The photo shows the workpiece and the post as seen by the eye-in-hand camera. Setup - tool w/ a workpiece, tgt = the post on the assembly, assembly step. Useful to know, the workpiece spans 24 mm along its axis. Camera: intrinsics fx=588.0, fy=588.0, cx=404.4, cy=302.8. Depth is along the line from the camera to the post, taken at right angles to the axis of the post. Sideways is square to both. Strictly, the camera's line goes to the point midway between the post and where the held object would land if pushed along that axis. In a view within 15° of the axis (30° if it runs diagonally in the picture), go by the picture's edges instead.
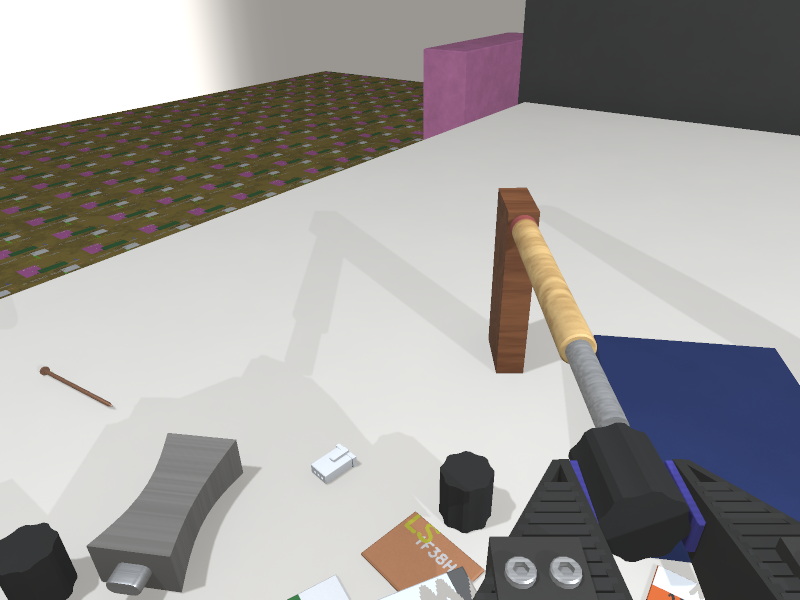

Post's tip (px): [613, 429]
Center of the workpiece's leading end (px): [609, 455]
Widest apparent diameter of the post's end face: 33 px
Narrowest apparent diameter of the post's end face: 23 px
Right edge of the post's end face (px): [629, 423]
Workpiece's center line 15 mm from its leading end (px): [629, 498]
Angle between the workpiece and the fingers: 4 degrees
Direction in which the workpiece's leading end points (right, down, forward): [0.00, -0.44, 0.90]
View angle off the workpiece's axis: 44 degrees
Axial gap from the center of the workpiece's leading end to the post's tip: 9.7 mm
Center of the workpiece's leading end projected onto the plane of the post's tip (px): [598, 429]
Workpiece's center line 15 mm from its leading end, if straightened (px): [628, 501]

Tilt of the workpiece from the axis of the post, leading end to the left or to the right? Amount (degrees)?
2 degrees left

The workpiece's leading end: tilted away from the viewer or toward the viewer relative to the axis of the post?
Away

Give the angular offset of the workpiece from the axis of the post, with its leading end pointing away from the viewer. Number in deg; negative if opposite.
3
